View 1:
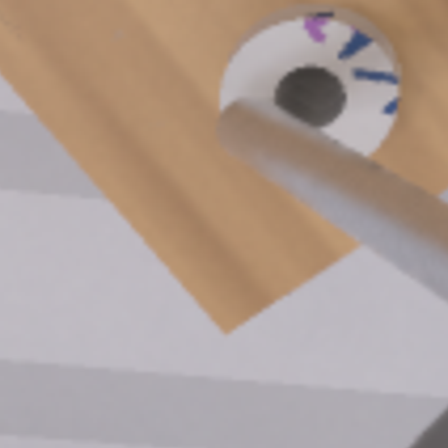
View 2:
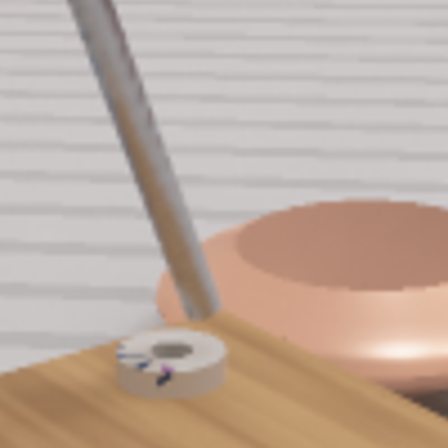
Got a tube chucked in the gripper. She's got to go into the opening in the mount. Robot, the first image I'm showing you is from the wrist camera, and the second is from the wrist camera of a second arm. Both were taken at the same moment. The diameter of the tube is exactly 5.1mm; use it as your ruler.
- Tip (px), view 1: (248, 127)
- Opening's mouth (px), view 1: (309, 98)
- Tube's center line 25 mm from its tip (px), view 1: (318, 170)
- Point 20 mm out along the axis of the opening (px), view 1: (292, 190)
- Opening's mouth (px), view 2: (170, 350)
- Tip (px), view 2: (203, 308)
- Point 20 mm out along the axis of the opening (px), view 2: (167, 206)
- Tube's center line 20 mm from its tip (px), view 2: (157, 183)
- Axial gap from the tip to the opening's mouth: 6 mm
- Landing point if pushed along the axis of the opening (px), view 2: (204, 348)
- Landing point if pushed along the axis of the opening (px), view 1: (255, 102)
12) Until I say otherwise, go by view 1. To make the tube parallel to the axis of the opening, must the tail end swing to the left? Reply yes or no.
Yes
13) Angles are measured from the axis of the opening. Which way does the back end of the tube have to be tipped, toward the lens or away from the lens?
Away from the lens
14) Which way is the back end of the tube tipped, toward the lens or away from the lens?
Toward the lens
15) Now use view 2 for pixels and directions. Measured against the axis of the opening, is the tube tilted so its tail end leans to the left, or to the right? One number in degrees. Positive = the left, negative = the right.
16.1
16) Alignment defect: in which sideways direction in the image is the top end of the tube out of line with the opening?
Left
